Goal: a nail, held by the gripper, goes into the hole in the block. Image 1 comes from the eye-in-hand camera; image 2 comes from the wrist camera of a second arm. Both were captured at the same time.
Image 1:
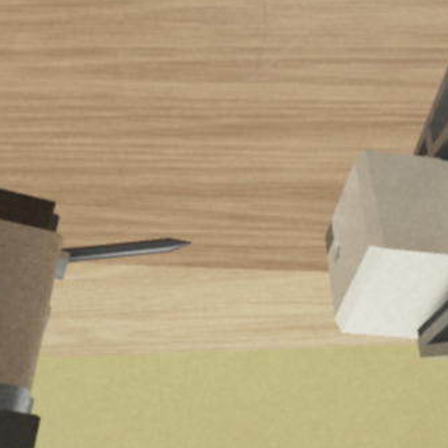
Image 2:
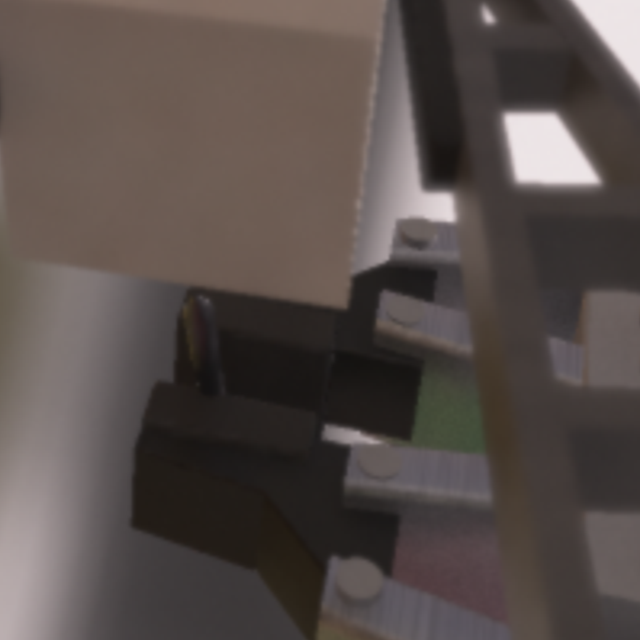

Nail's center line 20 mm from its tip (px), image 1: (92, 252)
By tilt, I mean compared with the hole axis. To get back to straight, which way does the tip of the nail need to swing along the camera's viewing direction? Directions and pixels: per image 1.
Away from the camera
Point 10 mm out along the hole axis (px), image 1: (287, 247)
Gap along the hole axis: 29.0 mm
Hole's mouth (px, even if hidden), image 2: (200, 103)
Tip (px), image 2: (195, 296)
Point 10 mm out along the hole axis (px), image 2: (199, 184)
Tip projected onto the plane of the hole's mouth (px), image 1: (332, 256)
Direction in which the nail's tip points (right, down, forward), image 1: [0.99, -0.11, -0.06]
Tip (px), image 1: (191, 242)
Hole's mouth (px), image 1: (336, 251)
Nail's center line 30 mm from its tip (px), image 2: (211, 387)
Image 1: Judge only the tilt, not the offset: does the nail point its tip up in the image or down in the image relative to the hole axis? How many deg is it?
Up, 11°
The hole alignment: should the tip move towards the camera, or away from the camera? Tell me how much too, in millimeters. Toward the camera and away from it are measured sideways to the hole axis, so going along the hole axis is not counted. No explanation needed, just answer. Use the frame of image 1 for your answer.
Towards, 2.2 mm
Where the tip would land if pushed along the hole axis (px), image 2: (197, 81)
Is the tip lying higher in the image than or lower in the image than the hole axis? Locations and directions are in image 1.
Lower
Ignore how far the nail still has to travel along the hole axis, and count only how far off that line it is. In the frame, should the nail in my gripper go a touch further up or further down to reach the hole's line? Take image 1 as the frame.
up
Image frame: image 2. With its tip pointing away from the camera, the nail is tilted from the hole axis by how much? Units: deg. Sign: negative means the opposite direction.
-17
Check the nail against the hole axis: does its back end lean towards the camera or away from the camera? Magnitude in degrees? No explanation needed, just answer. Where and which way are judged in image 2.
Away, 17°
